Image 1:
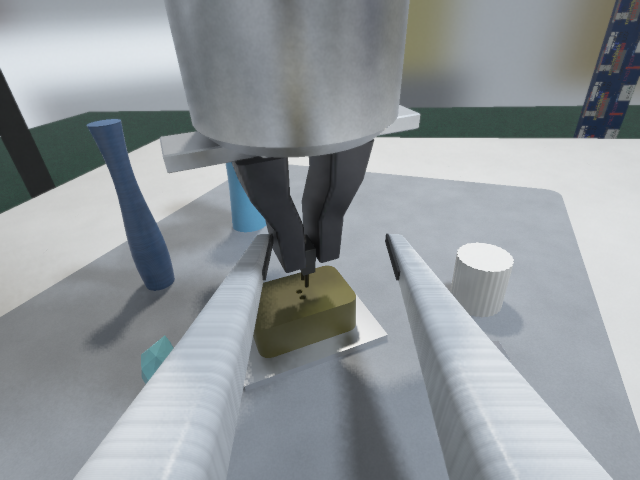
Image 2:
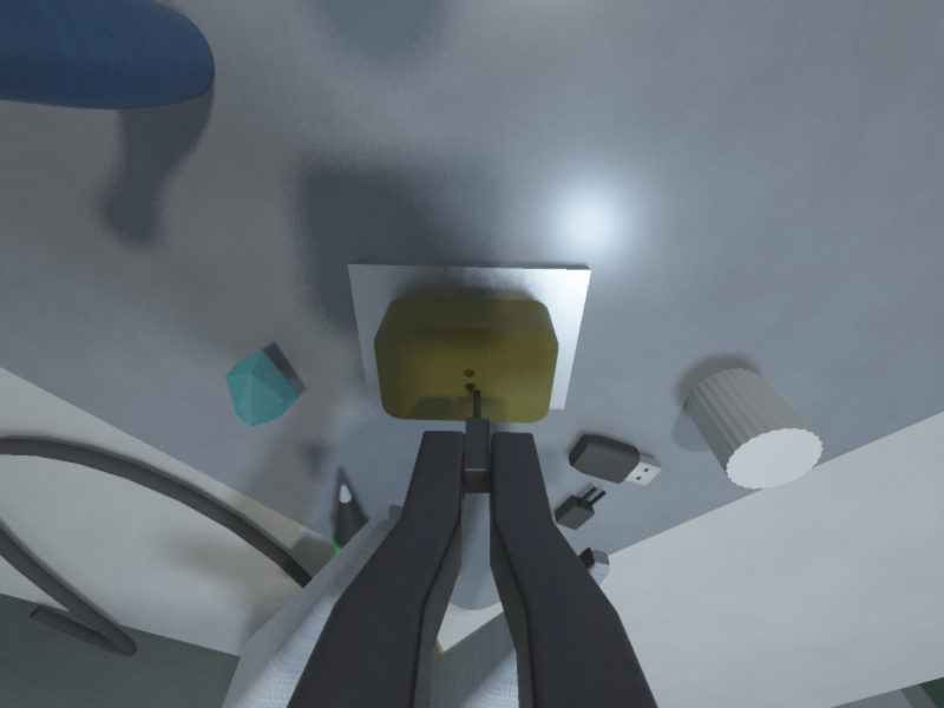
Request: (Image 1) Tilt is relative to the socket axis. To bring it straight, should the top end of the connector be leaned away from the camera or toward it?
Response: Lean it 9.6 degrees away from the camera.
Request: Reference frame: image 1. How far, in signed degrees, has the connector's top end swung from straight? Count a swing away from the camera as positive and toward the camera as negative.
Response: -9.6°
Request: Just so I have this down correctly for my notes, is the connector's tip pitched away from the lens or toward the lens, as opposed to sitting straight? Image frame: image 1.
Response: Away
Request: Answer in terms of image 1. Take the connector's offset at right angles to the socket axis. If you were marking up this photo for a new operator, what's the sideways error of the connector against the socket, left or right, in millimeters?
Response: Right, 2.5 mm
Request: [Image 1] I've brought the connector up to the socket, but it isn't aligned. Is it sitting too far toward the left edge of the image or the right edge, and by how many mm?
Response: The right edge, 2.5 mm
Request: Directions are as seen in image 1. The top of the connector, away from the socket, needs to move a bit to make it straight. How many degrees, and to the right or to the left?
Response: 3.8° to the left
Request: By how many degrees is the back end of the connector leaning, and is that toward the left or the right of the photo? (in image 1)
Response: 3.8°, toward the right.
